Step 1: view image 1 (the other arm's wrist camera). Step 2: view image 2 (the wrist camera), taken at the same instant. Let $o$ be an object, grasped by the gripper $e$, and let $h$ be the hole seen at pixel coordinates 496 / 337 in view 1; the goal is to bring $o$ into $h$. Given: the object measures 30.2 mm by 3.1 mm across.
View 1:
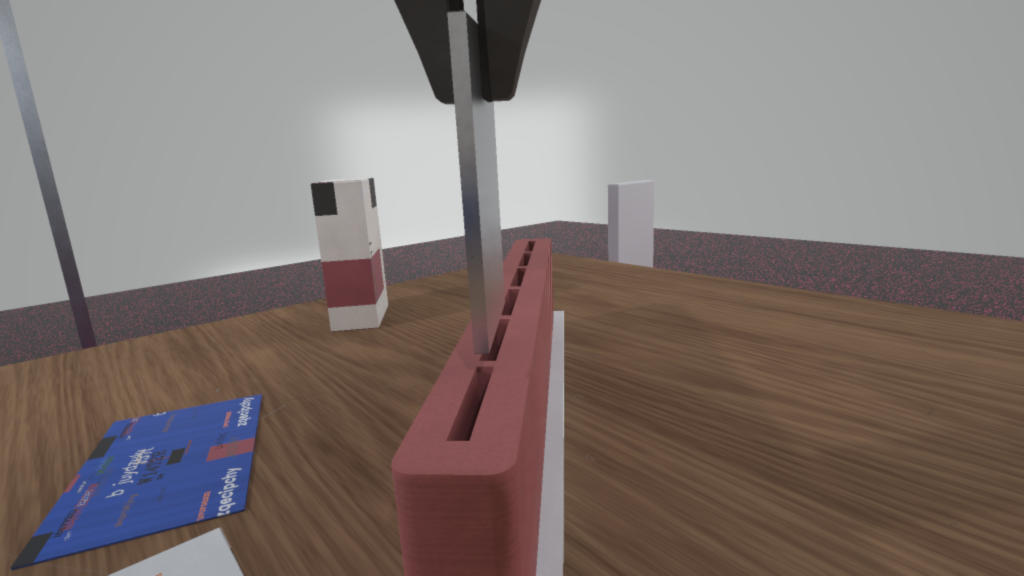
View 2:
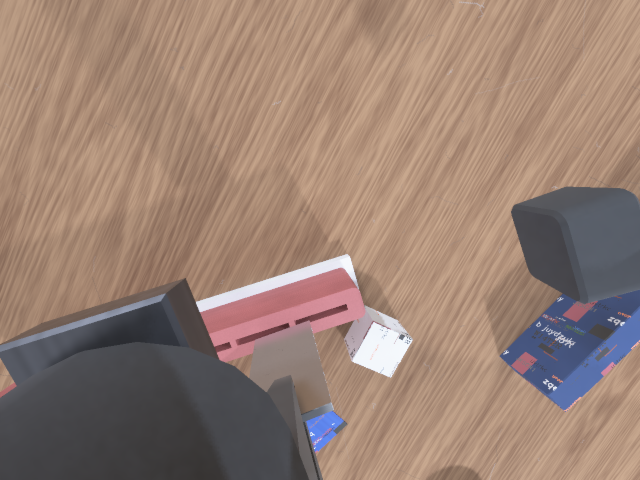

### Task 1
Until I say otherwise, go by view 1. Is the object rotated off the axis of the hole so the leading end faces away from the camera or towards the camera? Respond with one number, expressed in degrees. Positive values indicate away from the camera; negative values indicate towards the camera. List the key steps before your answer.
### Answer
If it were straight, the object would be seen about 72° from end-on
It's seen about 68° from end-on
Its tail end leans 72 - 68 = 4° towards the camera, so its leading end points away from the camera
Answer: +4
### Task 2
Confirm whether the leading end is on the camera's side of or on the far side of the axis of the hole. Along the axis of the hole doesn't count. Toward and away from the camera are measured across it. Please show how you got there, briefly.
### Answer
View 1: leading end at [491, 325], hole at [496, 337]
View 2: leading end at [283, 332], hole at [263, 334]
Let g be the gap along the axis, d the offset away from view 1's camera, and s the offset to the right in view 1
s ≈ -1.0 mm
In view 1 it looks 2.7 mm out along the axis: 0.94 g + 0.33 d = 2.7
In view 2 it looks 10.4 mm across the axis (right is positive): -0.78 d - 0.63 s = 10.4
Solving: g = 7.3 mm, d = -12.5 mm
Answer: Camera's side
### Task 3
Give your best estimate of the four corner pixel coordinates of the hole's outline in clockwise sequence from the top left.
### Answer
[496, 319], [509, 319], [496, 360], [478, 360]
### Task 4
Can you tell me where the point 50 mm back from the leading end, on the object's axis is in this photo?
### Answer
[475, 90]
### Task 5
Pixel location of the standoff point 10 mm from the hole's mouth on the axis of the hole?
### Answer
[493, 299]
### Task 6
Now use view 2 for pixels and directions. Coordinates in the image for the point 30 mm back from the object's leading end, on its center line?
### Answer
[284, 365]
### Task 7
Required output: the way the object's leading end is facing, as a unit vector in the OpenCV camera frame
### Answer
[-0.15, -0.14, 0.98]
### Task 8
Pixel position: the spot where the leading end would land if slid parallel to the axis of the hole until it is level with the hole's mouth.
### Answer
[283, 325]
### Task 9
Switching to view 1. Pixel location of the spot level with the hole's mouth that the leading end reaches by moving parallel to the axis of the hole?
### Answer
[493, 355]
